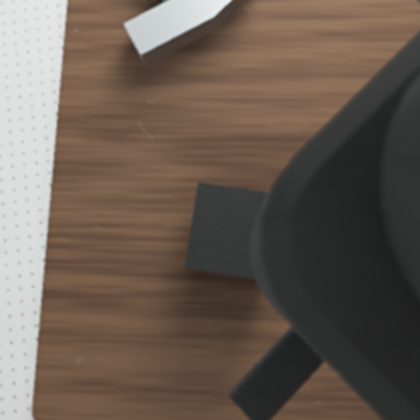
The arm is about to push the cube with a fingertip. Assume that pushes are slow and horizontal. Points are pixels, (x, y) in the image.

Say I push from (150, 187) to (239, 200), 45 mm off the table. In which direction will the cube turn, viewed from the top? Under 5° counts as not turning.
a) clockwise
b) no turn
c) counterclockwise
a

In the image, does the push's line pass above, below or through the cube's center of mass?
Above it

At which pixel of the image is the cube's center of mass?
(233, 233)

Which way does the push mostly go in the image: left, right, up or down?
right
